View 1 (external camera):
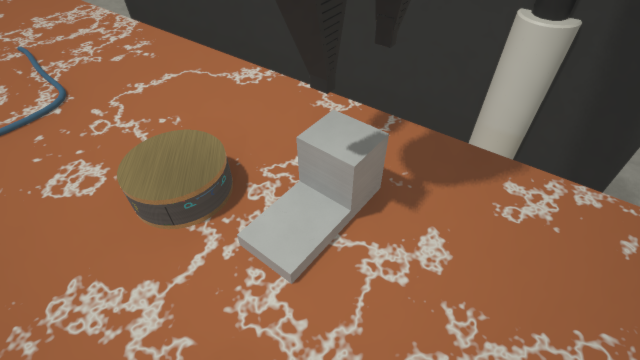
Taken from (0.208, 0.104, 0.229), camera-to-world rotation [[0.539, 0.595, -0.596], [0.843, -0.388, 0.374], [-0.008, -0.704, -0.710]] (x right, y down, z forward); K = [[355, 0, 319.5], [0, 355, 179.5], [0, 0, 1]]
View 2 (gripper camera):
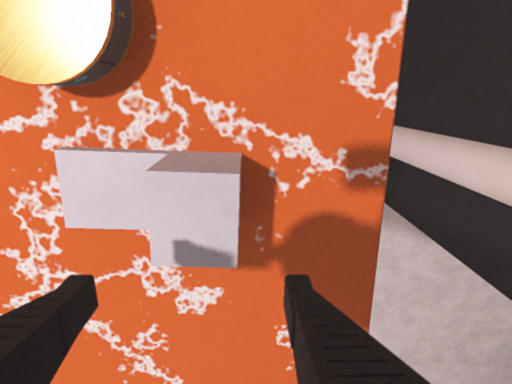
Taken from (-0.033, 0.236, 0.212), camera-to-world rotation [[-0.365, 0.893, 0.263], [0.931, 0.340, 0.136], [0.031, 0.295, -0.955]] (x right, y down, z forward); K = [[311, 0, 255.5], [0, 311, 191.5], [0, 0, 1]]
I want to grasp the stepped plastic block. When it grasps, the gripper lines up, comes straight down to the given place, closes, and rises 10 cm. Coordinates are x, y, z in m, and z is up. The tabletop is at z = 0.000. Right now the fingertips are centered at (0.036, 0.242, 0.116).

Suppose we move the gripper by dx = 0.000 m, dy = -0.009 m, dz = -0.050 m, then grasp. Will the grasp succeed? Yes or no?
No

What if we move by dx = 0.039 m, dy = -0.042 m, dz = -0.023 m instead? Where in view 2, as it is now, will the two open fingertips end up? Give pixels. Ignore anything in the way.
(4, 302) and (156, 302)

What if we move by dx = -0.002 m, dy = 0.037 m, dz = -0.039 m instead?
(210, 262) and (344, 262)
